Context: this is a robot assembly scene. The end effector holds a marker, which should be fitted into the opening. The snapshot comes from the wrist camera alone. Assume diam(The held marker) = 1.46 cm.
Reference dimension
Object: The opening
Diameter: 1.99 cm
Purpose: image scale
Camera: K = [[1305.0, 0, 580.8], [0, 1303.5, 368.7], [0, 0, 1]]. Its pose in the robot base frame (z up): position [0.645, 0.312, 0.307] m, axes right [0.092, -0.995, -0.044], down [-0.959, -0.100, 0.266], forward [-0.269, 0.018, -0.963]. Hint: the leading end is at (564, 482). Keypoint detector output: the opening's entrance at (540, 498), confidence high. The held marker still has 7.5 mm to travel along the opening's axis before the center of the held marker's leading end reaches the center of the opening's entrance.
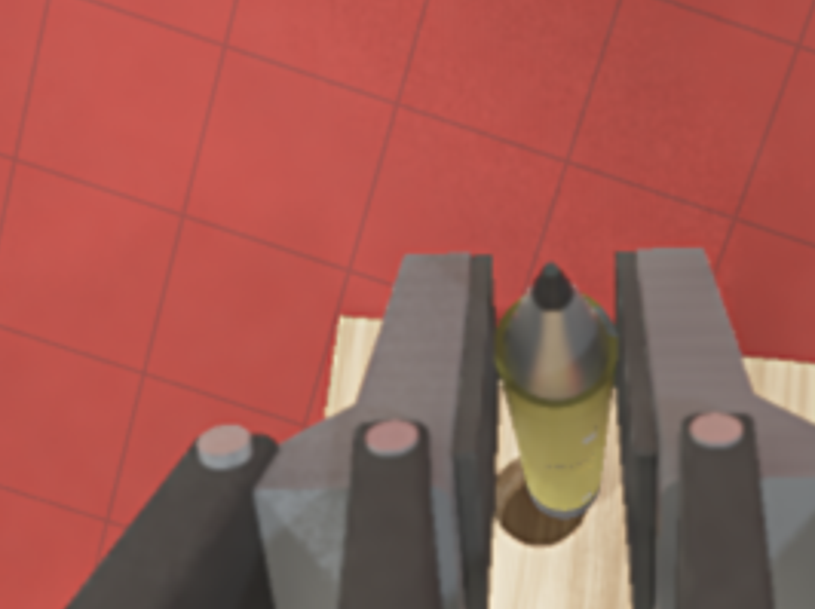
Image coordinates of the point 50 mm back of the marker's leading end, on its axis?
(561, 439)

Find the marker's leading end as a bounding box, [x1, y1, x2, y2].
[533, 451, 595, 513]

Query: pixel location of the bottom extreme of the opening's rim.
(539, 546)

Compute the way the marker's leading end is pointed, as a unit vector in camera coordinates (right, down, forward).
[0.00, 0.23, 0.97]

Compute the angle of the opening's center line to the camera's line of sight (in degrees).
7.5°

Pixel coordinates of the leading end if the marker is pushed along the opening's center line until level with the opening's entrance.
(564, 487)

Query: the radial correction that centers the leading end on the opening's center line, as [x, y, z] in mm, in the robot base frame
[-2.3, 4.8, 1.3]

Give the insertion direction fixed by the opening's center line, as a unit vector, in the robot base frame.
[-0.48, 0.00, -0.88]

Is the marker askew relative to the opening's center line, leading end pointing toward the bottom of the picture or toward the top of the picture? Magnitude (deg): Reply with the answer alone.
down, 0.1°

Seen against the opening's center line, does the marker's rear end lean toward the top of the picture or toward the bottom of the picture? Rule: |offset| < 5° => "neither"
neither

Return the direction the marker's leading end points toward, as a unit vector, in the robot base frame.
[-0.48, 0.00, -0.88]

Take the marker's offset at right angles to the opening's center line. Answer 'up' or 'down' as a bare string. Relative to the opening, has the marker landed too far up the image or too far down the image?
up

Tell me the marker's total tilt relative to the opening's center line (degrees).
0.1°
